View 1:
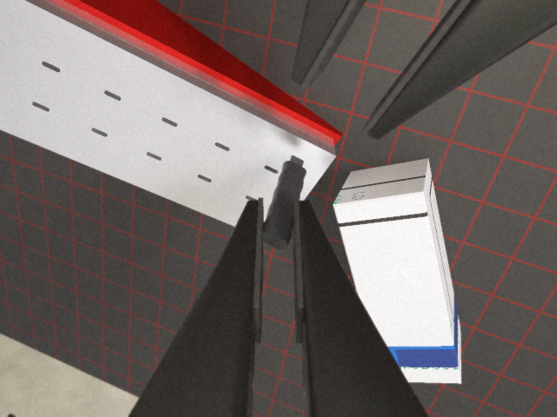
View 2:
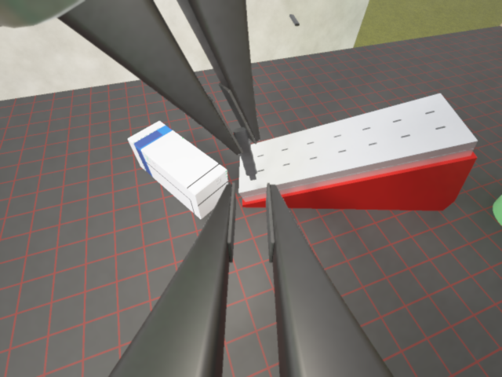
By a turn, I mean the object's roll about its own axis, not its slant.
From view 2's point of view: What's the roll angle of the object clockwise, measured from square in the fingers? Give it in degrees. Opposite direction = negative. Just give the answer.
25
